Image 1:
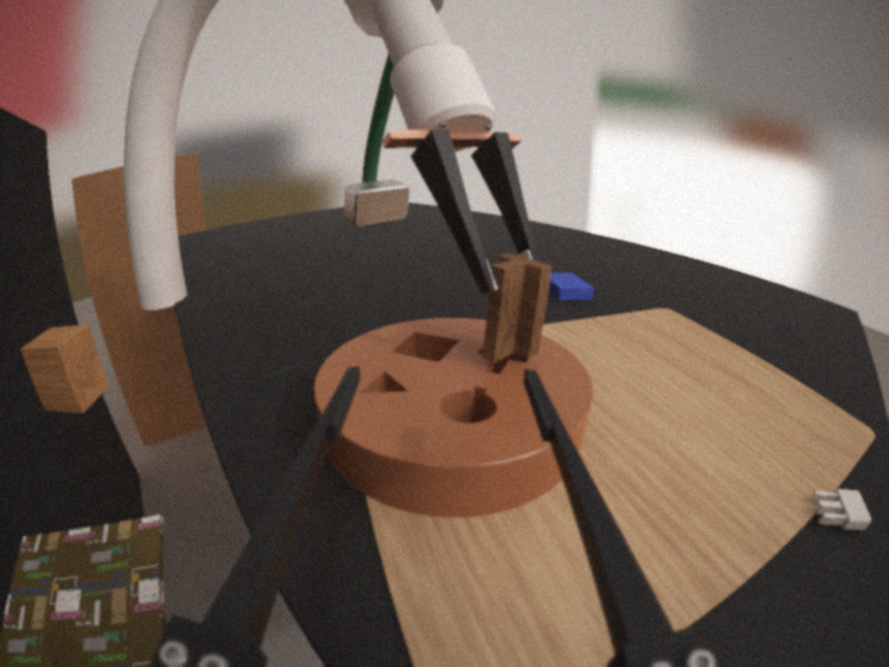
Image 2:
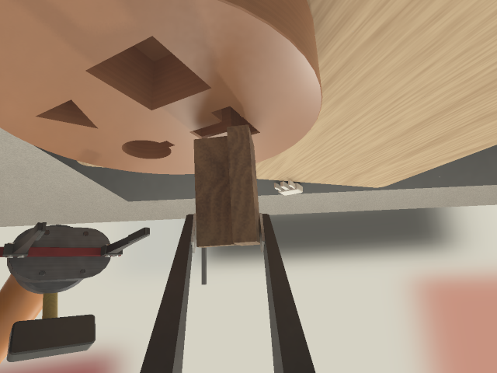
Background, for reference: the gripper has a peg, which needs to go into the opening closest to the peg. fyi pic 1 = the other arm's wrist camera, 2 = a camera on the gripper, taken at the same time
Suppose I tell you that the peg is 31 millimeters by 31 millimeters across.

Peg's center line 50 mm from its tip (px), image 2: [228, 230]
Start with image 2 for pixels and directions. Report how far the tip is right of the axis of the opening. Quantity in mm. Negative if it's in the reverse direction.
1.9
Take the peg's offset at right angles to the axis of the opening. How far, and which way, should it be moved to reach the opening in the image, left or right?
1.9 mm left
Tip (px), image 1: [503, 352]
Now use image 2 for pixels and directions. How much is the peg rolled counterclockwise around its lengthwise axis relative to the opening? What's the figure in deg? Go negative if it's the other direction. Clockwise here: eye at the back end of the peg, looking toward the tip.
-21
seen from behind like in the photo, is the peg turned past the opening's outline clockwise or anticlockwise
clockwise
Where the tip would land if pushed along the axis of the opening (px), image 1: [503, 360]
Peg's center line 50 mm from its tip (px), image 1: [513, 274]
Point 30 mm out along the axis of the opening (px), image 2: [220, 180]
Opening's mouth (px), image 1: [499, 360]
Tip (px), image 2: [223, 139]
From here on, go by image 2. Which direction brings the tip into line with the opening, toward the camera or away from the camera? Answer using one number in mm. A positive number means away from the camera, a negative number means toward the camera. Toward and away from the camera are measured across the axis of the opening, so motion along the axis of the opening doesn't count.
-1.7
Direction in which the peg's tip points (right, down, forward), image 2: [-0.06, -0.97, 0.22]
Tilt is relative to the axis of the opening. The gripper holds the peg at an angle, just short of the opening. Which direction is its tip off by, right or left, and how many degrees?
Left, 2 degrees
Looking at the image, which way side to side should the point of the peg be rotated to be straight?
Right
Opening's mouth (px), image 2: [219, 128]
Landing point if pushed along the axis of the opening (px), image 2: [223, 129]
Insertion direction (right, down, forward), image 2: [-0.04, -0.96, 0.27]
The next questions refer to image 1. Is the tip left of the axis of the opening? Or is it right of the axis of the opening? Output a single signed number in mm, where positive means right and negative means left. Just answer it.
2.5
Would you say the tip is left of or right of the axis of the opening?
Right
